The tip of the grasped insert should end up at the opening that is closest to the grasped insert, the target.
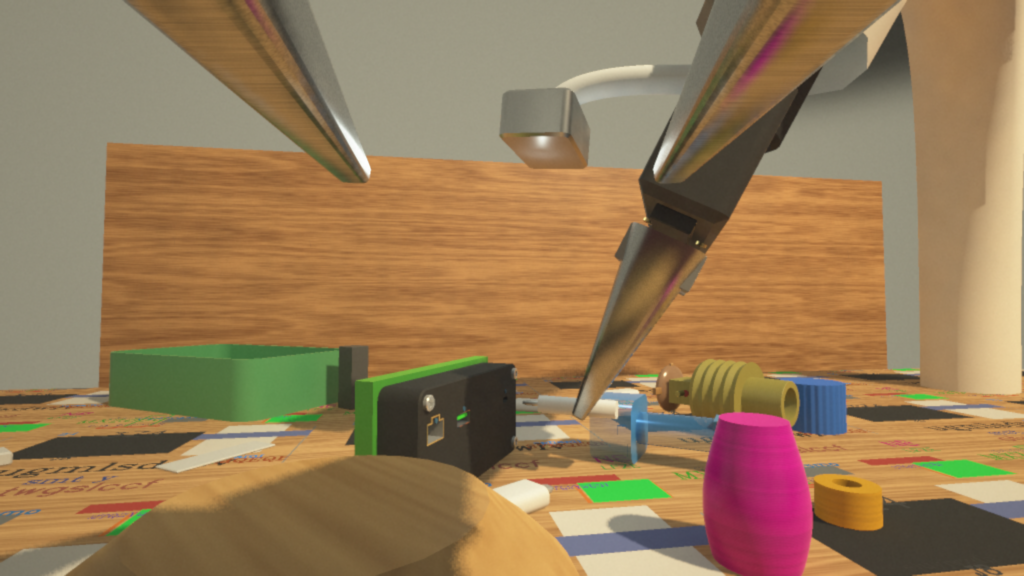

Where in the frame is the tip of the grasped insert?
[523, 402]
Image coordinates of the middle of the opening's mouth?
[505, 399]
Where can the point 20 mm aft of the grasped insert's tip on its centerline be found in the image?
[561, 405]
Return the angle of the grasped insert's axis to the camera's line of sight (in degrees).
75
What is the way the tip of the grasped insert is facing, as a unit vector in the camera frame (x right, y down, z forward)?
[-0.96, -0.01, 0.29]
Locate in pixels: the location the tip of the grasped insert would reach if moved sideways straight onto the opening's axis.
[524, 400]
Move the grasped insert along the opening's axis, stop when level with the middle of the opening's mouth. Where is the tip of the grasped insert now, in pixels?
[503, 400]
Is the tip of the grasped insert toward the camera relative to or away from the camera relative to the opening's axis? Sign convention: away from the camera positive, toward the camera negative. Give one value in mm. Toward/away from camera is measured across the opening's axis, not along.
-2
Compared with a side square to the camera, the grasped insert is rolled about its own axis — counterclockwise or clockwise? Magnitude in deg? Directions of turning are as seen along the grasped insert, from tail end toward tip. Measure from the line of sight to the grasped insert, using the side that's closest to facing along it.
Hard to tell from this view: somewhere between 17° clockwise and 20° counterclockwise. A closer look or another angle would help.
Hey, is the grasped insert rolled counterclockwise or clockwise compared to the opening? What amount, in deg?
Hard to tell from this view: somewhere between 28° clockwise and 10° counterclockwise. I'd look again from closer, or from another side.
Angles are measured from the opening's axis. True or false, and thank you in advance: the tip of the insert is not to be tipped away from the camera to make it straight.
False
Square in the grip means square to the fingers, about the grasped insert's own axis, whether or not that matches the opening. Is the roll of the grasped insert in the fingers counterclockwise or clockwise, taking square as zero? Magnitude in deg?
Can't tell exactly from this view: probably between 34° clockwise and 4° counterclockwise. A closer look or another angle would help.
